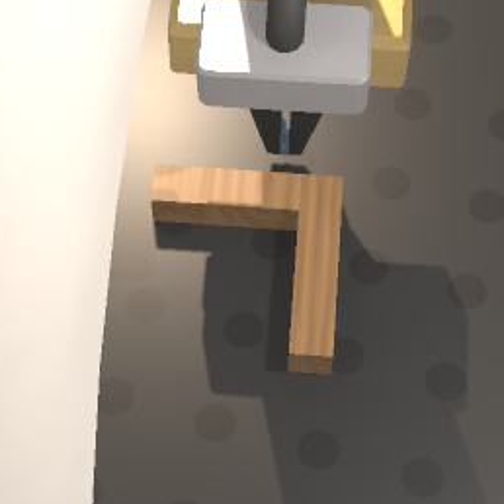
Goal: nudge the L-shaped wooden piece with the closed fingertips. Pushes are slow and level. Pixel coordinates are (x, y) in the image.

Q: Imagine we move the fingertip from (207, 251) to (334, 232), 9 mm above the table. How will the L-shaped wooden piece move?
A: It slides along with almost no turn.
